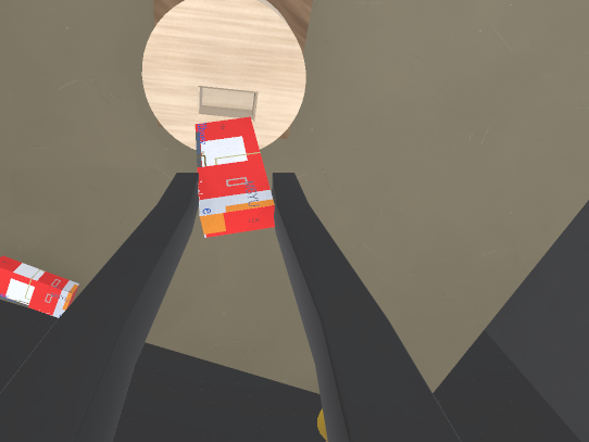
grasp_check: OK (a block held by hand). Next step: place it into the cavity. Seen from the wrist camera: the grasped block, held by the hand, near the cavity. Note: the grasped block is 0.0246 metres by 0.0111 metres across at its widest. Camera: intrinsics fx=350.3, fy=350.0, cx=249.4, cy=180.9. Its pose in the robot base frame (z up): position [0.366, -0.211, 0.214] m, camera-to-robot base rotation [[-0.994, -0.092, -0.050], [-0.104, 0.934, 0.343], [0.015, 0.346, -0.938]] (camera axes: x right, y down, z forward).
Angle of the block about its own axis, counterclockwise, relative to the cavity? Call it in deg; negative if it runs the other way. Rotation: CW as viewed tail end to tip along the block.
10.4
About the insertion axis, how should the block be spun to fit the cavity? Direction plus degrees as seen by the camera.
CW 10.4°
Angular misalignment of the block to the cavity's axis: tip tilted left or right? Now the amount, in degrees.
10.3° left
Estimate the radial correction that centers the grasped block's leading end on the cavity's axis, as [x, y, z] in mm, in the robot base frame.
[0.6, -4.8, 1.0]
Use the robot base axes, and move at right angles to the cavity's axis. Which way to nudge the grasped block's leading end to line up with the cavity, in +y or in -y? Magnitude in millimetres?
4.8 mm -y
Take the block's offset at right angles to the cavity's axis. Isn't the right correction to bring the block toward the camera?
Yes
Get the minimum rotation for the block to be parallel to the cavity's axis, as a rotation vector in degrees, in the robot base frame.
[9, 9, -2]
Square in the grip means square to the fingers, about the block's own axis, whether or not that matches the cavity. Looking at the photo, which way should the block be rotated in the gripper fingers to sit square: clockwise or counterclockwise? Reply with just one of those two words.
clockwise
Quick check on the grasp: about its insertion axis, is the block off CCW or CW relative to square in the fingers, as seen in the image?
CCW
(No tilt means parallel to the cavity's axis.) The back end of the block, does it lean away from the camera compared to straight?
Yes
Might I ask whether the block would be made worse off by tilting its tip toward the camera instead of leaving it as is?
Yes
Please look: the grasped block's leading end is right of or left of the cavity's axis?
Right
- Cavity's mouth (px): x=226, y=104
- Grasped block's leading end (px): x=224, y=130
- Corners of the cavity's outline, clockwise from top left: x=199, y=88, x=255, y=94, x=252, y=120, x=198, y=114
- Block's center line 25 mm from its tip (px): x=229, y=165
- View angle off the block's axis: 33.7°
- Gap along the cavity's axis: 20.6 mm
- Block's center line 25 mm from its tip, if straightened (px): x=220, y=156
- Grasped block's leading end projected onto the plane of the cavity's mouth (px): x=227, y=114
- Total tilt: 13.1°
